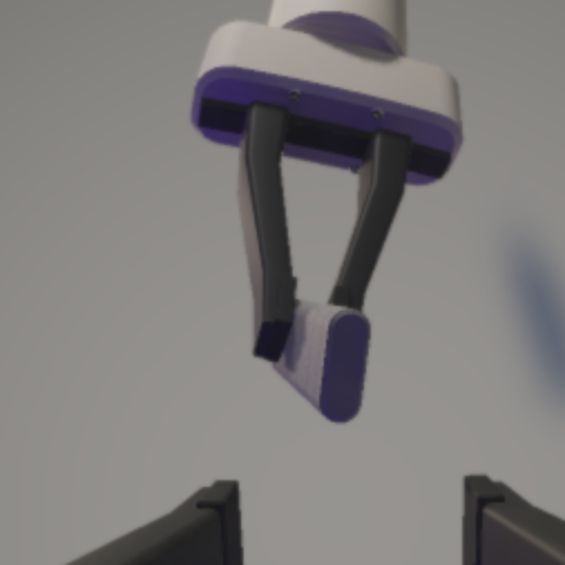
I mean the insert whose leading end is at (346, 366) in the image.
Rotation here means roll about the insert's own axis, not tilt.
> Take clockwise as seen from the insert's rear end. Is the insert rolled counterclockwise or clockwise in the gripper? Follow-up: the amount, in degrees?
clockwise, 5°

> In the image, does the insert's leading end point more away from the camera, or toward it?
toward

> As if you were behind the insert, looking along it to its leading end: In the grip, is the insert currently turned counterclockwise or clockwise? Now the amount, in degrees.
clockwise, 5°
